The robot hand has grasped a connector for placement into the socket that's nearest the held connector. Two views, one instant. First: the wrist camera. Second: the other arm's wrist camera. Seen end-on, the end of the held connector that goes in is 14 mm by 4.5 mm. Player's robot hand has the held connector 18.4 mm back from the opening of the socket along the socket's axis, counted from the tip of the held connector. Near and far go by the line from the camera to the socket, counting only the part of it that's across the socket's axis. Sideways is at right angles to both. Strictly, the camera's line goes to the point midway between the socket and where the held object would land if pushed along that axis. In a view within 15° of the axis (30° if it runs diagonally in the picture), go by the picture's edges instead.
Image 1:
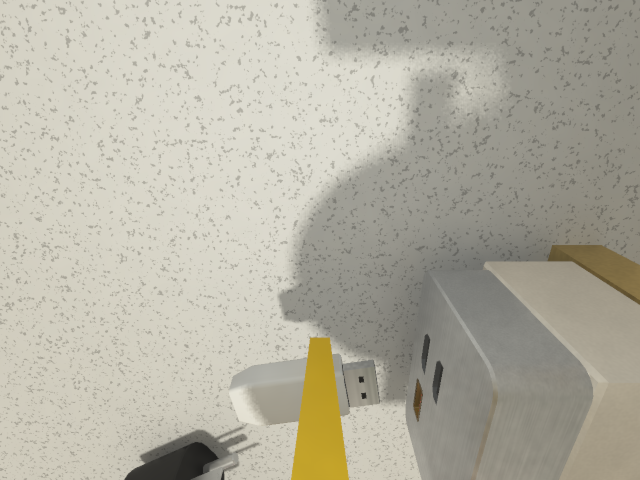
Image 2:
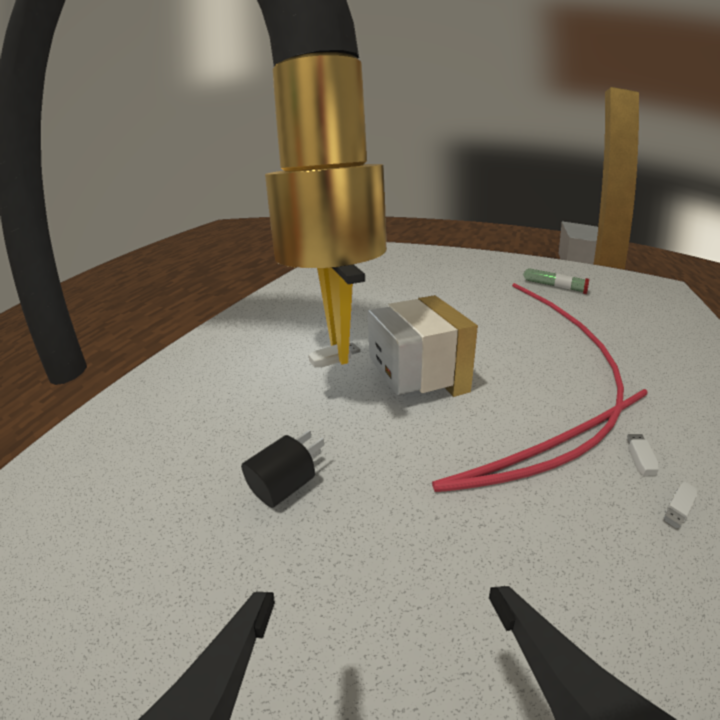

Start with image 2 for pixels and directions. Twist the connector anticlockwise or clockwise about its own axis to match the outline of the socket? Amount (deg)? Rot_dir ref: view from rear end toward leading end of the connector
0 deg

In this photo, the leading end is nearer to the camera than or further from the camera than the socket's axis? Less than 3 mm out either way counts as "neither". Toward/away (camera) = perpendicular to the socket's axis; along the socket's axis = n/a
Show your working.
Image 2: leading end at [356, 347], socket at [378, 347]
Image 1: leading end at [376, 379], socket at [437, 380]
Let g be the gap along the axis, d the offset away from image 2's camera, and s the offset downward in image 2
s ≈ -3.5 mm
In image 2 it looks 17.9 mm out along the axis: 0.95 g + 0.3 d = 17.9
In image 1 it looks -0.3 mm across the axis (down is positive): -0.96 d - 0.28 s = -0.3
Solving: g = 18.4 mm, d = 1.3 mm
Final answer: neither

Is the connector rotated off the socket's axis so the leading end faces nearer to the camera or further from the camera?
further

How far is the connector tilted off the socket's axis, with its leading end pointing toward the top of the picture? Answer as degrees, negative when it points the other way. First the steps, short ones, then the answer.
Leading end at [356, 347]
30 mm back along its center line: [324, 357]
If it were straight, that would be at [322, 354]
The difference has a component of 2.8 px toward the bottom of the picture
At about 1.22 px/mm, that's 2.8 / 1.22 = 2.3 mm
Its rear end leans asin(2.3 / 30) = 4° that way, so its leading end points toward the top of the picture
Final answer: 4
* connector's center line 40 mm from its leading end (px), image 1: [240, 397]
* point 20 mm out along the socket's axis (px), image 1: [369, 380]
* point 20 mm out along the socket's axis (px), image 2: [356, 352]
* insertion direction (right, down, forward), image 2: [0.95, -0.20, 0.25]
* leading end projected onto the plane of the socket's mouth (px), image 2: [377, 343]
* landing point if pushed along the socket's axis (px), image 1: [441, 379]
